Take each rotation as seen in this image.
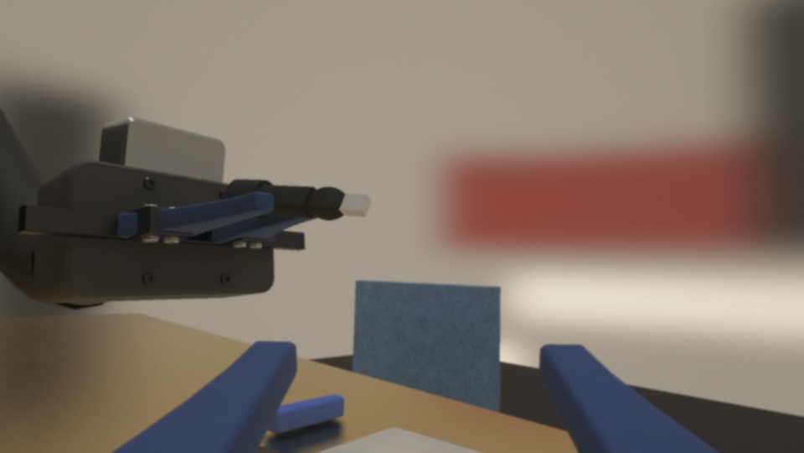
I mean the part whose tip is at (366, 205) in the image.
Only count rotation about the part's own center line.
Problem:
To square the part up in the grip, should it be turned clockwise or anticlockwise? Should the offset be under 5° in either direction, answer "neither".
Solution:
Anticlockwise
